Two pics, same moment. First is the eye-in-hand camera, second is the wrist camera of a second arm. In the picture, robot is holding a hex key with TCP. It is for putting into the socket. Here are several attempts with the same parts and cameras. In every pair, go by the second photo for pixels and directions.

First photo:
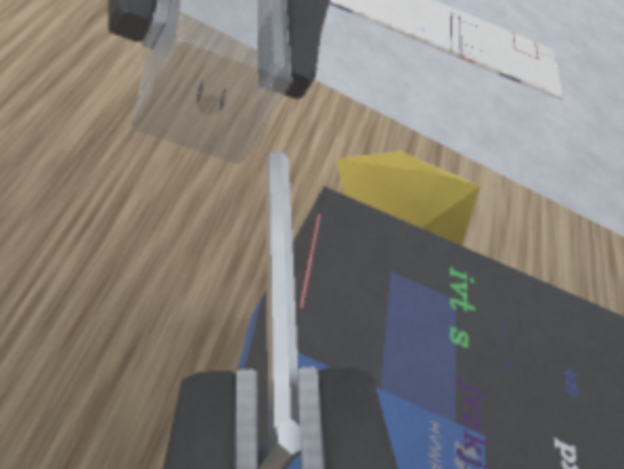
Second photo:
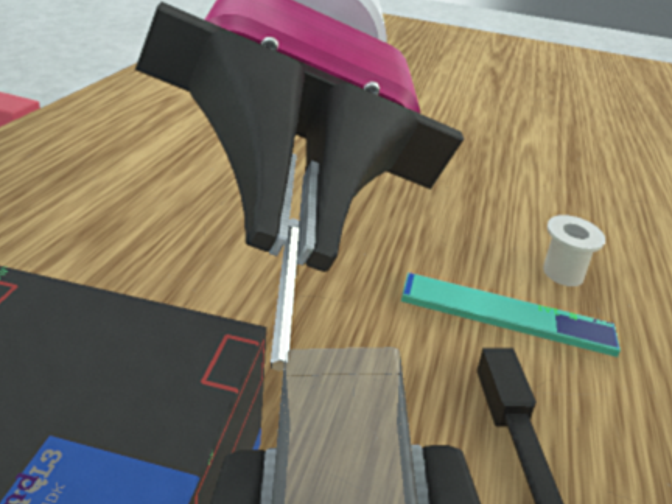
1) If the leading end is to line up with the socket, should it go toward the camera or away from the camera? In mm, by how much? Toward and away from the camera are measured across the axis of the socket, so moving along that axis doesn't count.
1.6 mm toward

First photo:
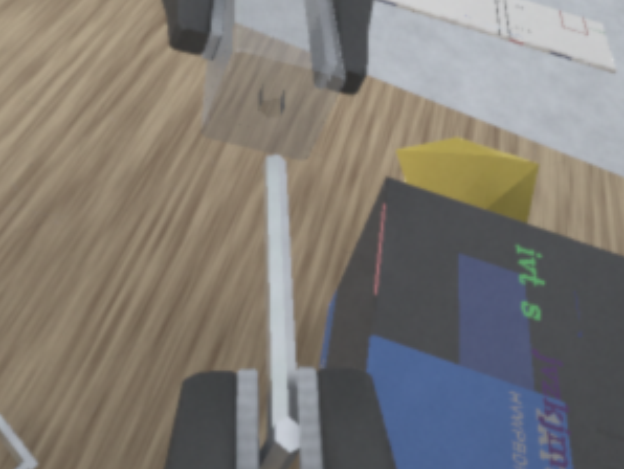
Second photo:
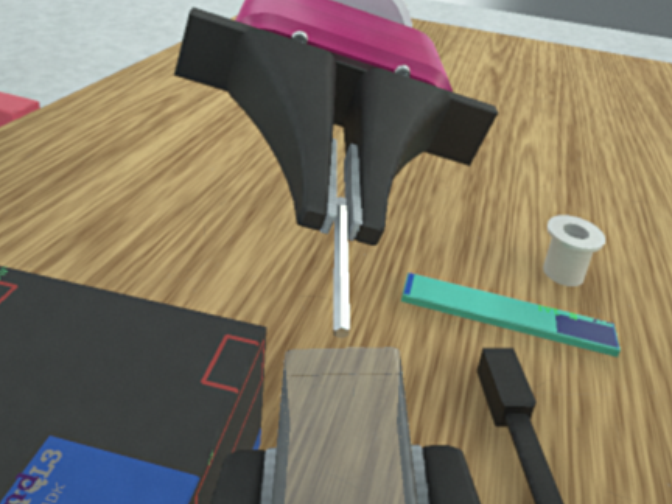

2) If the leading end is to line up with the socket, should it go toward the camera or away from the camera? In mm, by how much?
0.2 mm toward

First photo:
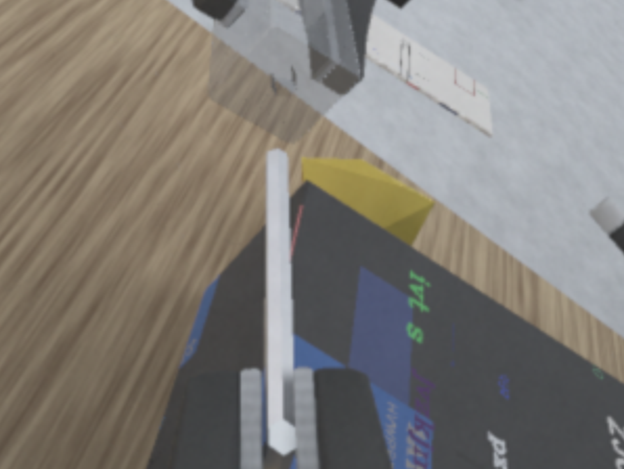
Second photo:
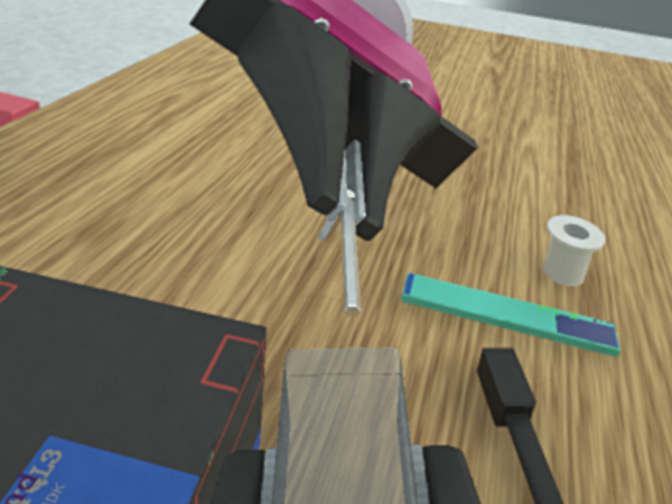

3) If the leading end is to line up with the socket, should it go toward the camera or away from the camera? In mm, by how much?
0.1 mm toward
